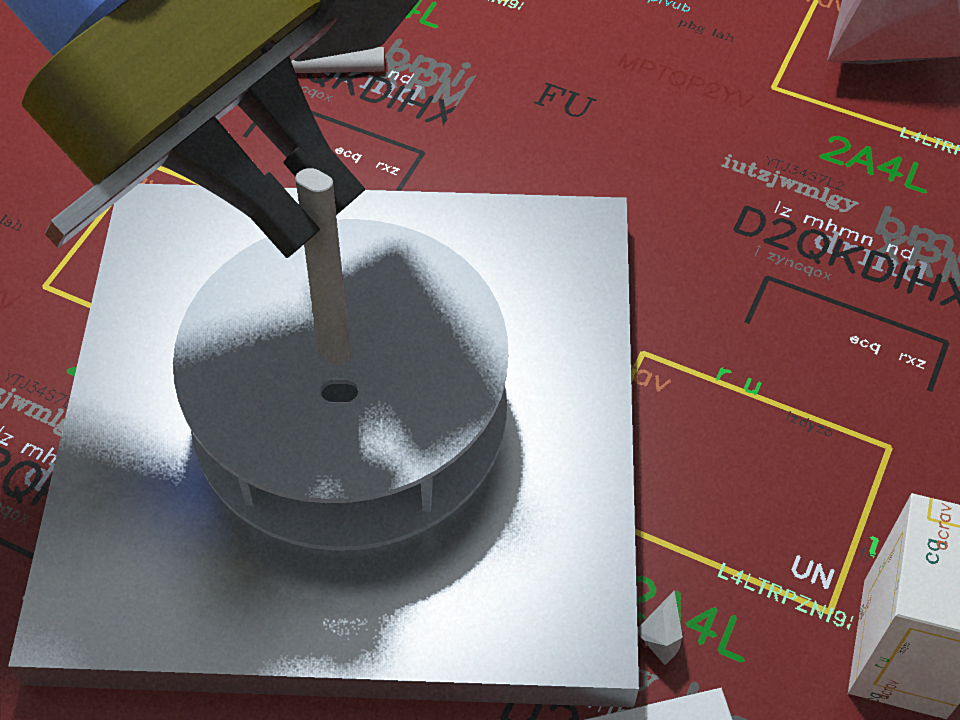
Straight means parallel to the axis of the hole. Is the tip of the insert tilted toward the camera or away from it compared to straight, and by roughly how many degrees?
Toward the camera, 10°
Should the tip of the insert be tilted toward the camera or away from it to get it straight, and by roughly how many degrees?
Away from the camera, 10°
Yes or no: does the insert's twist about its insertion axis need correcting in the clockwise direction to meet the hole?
No
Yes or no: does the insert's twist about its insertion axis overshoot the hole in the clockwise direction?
Yes
